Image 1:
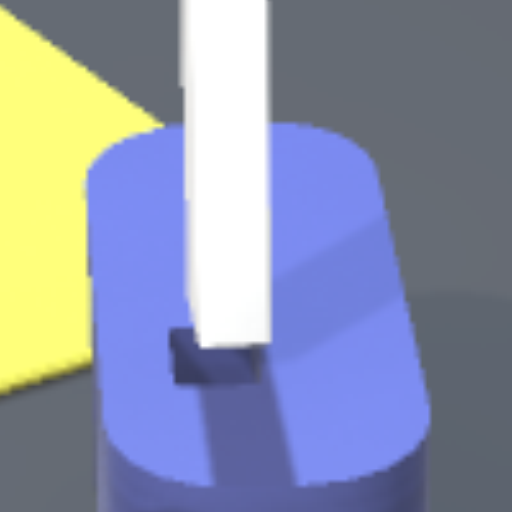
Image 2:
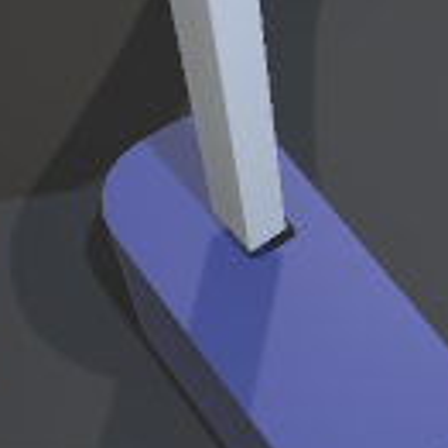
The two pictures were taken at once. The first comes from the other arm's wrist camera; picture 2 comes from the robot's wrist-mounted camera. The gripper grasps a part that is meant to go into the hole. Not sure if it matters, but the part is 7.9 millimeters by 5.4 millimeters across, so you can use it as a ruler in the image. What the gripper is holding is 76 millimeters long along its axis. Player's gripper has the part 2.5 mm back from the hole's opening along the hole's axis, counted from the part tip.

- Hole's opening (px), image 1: [214, 355]
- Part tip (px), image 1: [229, 322]
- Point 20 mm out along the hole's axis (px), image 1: [209, 116]
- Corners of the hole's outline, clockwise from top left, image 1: [167, 327], [253, 323], [262, 384], [174, 388]
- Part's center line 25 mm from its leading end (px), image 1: [224, 19]
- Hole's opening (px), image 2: [256, 222]
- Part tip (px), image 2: [249, 219]
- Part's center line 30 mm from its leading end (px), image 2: [222, 57]
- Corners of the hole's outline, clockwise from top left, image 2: [214, 210], [258, 184], [299, 234], [254, 261]
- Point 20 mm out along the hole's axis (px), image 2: [241, 123]
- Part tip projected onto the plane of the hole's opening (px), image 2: [250, 230]
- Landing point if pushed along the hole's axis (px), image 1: [229, 351]
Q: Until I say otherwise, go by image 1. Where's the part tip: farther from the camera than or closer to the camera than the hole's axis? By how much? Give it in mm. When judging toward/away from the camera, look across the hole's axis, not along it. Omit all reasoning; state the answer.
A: Farther, 0.6 mm
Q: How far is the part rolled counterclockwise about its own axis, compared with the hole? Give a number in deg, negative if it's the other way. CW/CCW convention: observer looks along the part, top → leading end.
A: 3
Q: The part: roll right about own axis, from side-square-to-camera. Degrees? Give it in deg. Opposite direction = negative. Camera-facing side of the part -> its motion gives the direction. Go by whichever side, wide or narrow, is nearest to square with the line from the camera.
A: 7
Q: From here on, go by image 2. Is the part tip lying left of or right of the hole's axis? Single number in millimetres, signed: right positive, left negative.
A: -0.8
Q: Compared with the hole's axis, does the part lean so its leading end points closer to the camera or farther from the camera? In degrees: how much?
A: 0 degrees
